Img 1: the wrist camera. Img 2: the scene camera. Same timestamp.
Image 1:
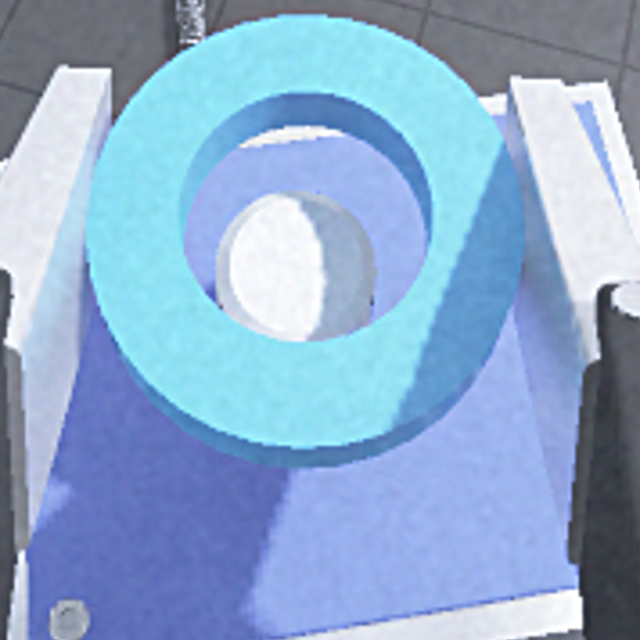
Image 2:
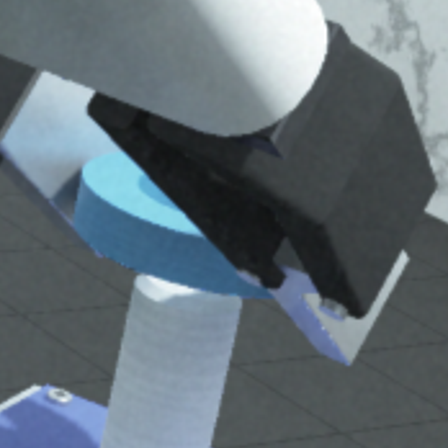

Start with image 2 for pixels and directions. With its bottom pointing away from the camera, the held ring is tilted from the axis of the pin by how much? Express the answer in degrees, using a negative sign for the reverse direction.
-0.1
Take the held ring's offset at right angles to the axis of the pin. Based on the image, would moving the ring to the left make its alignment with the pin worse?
No
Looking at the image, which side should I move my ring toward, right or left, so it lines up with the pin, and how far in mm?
Left, 0.9 mm
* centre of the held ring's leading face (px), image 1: (305, 240)
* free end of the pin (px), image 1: (296, 263)
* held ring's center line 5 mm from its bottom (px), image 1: (305, 224)
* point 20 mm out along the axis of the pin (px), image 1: (296, 197)
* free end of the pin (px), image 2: (190, 282)
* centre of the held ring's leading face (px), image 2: (203, 246)
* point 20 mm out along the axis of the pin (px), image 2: (213, 176)
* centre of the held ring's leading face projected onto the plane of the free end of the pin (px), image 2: (195, 284)
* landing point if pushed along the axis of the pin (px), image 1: (304, 263)
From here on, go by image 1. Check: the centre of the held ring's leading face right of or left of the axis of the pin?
right
